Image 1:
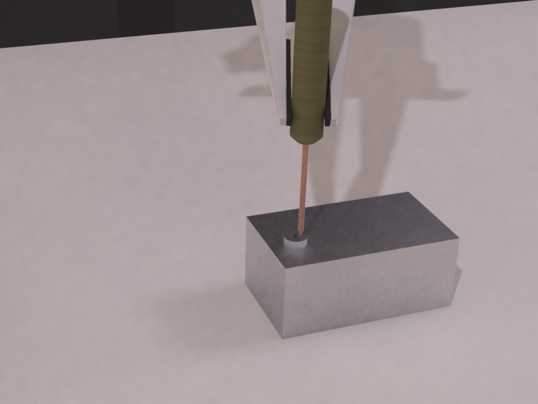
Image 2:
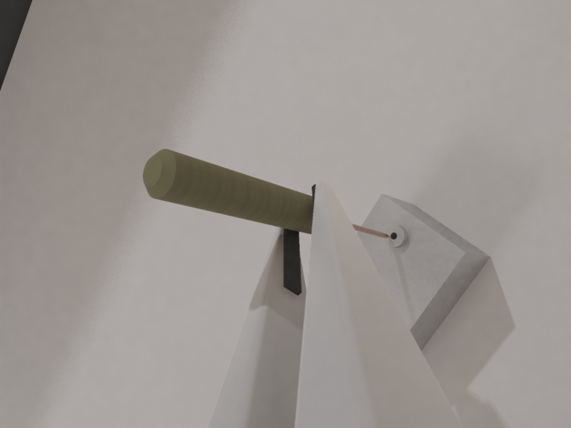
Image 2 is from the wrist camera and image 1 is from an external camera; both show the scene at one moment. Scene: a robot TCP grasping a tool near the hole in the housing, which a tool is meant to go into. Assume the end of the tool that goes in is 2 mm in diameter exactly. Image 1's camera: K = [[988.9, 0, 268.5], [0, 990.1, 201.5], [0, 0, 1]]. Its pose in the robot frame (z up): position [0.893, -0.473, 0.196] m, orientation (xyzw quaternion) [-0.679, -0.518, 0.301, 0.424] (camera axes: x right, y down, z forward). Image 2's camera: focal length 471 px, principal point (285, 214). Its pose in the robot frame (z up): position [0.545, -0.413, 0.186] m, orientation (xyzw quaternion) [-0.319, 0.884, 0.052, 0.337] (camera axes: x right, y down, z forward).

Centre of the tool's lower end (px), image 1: (300, 236)
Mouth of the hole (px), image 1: (295, 236)
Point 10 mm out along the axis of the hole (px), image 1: (296, 210)
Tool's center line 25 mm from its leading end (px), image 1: (304, 172)
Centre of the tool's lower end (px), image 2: (389, 236)
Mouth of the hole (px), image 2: (393, 235)
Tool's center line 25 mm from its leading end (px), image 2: (351, 226)
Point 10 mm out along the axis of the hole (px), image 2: (380, 233)
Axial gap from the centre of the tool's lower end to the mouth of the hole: 0.2 mm
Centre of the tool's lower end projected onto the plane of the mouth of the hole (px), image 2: (389, 237)
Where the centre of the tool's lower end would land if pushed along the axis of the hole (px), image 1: (300, 237)
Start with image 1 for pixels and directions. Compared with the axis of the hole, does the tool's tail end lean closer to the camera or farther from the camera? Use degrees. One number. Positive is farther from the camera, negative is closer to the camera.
-3.7
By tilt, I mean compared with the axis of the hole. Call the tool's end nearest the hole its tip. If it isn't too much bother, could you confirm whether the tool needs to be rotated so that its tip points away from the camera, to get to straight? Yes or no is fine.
No
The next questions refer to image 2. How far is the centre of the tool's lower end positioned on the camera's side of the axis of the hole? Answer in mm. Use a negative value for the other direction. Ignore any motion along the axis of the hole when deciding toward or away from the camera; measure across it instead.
-1.6
